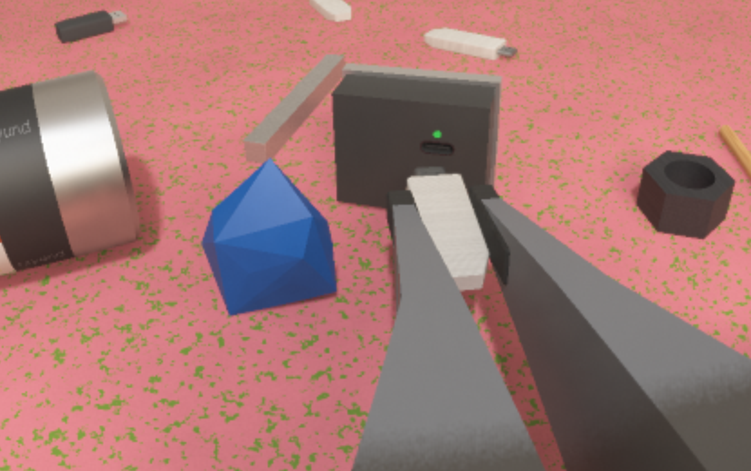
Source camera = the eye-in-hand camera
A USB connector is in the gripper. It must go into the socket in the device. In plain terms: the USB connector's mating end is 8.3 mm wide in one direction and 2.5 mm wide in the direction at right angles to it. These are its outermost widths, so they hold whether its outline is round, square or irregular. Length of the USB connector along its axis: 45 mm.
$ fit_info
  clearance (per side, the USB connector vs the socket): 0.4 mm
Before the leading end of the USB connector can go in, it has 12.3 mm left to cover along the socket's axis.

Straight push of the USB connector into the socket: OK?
No. Swing the USB connector's tail end 20.3° to the left and 6.1° further from the camera, pivoting on its tip. Then guide it straight in.
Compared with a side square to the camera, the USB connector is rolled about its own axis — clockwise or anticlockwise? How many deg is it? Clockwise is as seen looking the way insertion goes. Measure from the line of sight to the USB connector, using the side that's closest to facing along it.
Clockwise, 16.8°
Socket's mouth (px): (437, 148)
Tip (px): (429, 170)
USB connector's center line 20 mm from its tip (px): (442, 214)
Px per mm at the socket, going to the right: 3.6
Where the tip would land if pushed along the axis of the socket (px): (437, 148)
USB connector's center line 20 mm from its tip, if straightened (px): (411, 213)
